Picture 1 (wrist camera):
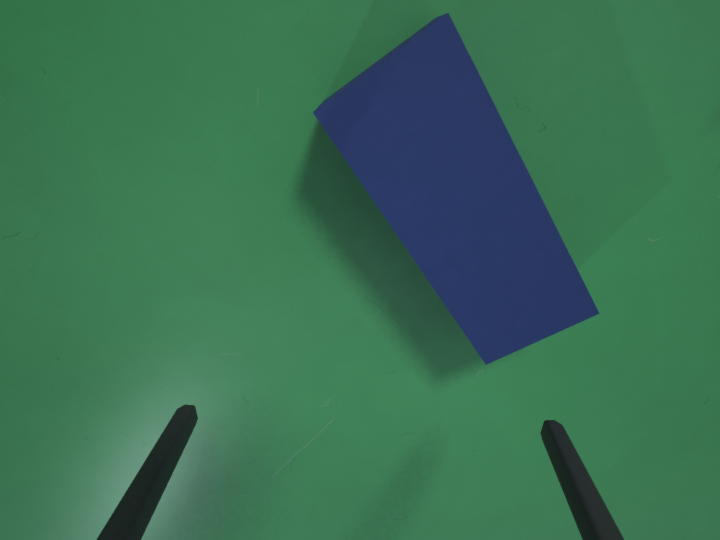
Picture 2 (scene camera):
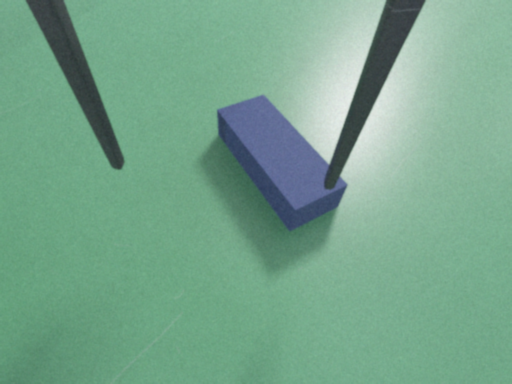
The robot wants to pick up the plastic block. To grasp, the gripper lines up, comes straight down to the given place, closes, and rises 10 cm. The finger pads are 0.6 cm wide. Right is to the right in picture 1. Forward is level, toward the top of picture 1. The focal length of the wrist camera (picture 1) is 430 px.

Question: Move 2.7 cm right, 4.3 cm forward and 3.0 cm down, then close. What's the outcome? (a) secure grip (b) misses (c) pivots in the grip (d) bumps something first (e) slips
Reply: a

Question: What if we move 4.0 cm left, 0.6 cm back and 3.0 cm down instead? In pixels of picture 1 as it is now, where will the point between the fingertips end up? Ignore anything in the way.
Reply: (244, 354)
